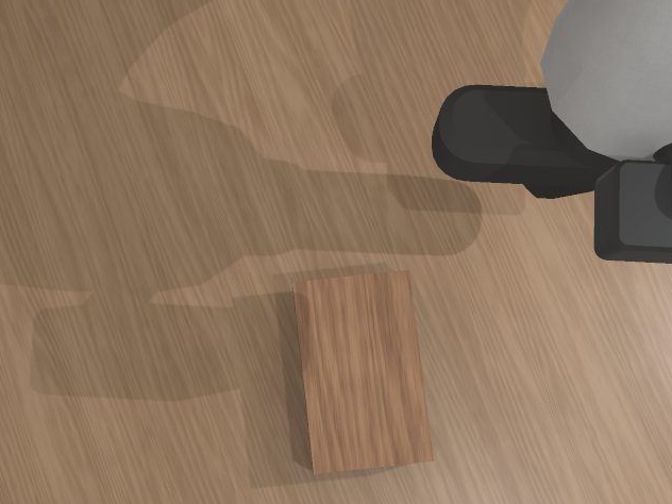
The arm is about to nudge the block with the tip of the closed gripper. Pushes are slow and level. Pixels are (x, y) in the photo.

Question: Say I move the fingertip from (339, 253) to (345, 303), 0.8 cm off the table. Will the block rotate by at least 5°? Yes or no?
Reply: No
